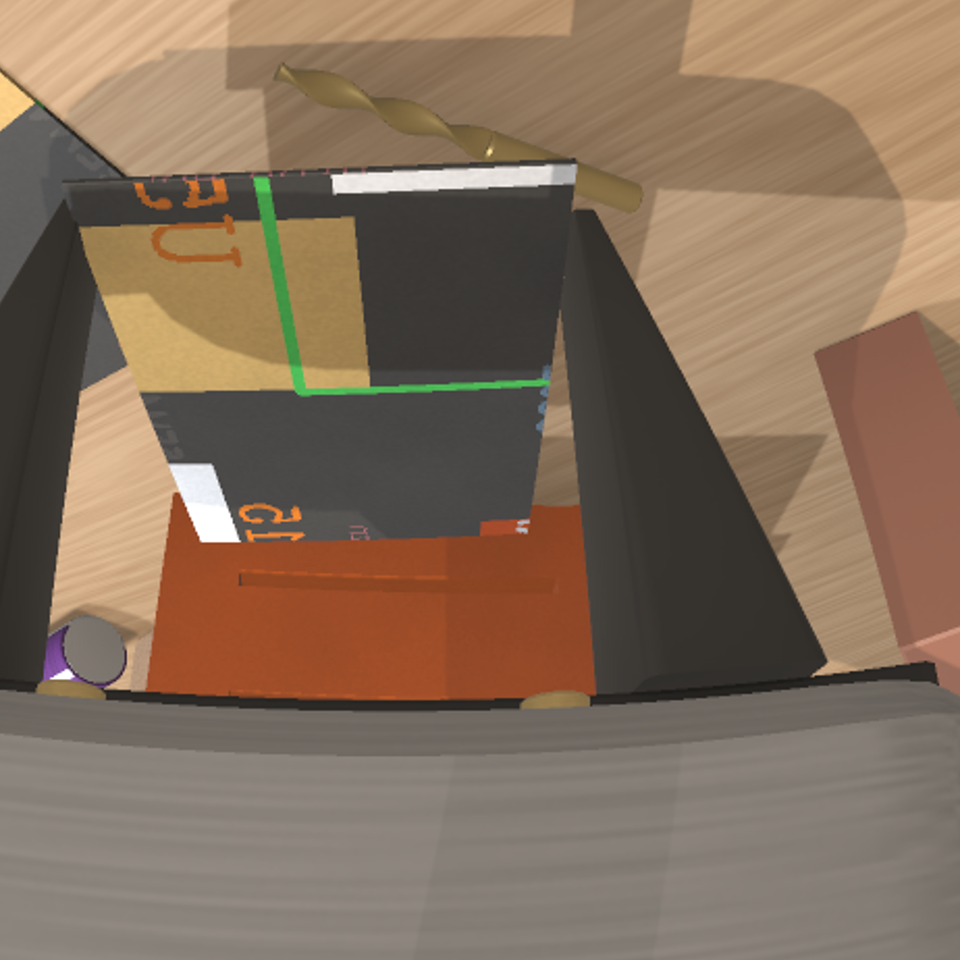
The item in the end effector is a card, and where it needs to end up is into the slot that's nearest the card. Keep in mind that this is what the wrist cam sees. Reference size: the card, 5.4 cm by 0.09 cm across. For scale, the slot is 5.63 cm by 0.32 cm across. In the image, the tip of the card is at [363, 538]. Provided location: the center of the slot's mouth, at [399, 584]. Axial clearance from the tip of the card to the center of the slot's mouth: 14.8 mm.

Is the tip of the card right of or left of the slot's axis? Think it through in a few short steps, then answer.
Tip at [363, 538], slot at [399, 584]
Gap along the axis ≈ 14.8 mm
Pushed straight in, it lands at [360, 579]
Its miss has a component of 39.2 px left
Scale that way ≈ 5.71 px/mm
Offset = 39.2 / 5.71 = 6.9 mm
=> left

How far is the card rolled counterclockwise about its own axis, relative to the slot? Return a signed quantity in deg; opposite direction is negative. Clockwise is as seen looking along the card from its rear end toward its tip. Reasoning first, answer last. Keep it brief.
Across its tip, its midline runs from [209, 540] to [519, 531]
Matched to the slot, that would run from [210, 537] to [519, 534]
So it's rolled about 1° counterclockwise
=> 1

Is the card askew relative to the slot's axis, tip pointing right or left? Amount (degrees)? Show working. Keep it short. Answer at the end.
Tip at [363, 538]
50 mm back along its center line: [339, 369]
If it were straight, that would be at [375, 343]
The difference has a component of 32.1 px left
At about 7.79 px/mm, that's 32.1 / 7.79 = 4.1 mm
Its rear end leans asin(4.1 / 50) = 5° that way, so its tip points right
=> 5° right

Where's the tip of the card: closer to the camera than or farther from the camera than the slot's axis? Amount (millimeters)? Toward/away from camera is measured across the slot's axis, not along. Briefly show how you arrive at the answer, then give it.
Tip at [363, 538], slot at [399, 584]
Gap along the axis ≈ 14.8 mm
Pushed straight in, it lands at [360, 579]
Its miss has a component of 0.7 px farther from the camera
Scale that way ≈ 4.93 px/mm
Offset = 0.7 / 4.93 = 0.1 mm
=> 0.1 mm farther

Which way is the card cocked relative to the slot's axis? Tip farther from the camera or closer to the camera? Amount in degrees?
5° farther
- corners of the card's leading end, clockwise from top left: [210, 537], [518, 529], [519, 534], [209, 542]
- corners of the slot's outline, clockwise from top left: [239, 569], [557, 577], [559, 593], [238, 585]
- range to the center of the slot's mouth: 19.6 cm
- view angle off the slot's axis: 28°
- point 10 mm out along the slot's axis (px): [403, 556]
